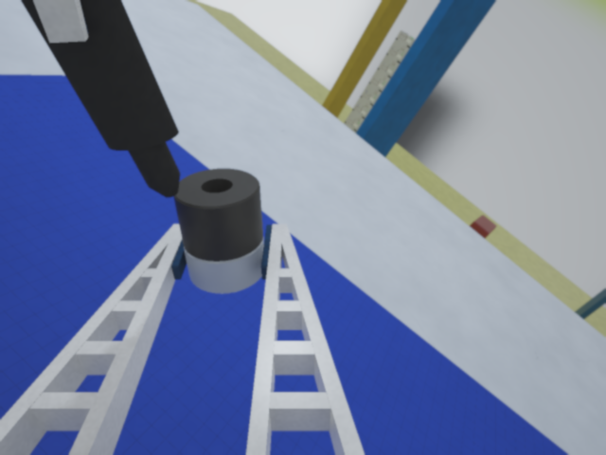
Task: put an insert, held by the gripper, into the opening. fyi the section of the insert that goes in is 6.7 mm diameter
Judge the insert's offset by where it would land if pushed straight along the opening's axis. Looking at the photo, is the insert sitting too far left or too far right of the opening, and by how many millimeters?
Too far left, 9.6 mm
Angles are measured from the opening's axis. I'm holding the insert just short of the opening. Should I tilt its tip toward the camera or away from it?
Toward the camera.
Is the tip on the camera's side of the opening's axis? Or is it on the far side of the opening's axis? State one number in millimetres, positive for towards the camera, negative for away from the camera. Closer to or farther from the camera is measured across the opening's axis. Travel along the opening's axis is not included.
5.0
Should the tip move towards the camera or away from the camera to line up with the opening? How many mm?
away, 5.0 mm
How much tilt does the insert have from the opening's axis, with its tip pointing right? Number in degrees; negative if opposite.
12.4
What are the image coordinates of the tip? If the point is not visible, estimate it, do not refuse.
x=171, y=192
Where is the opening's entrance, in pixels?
x=217, y=185
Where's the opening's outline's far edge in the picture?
x=215, y=178
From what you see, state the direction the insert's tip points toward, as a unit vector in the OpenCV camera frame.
[0.17, 0.70, 0.69]
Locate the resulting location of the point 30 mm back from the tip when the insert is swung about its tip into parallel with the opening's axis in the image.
x=138, y=29
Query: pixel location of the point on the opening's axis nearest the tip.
x=215, y=176
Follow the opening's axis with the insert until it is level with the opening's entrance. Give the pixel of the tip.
x=173, y=202
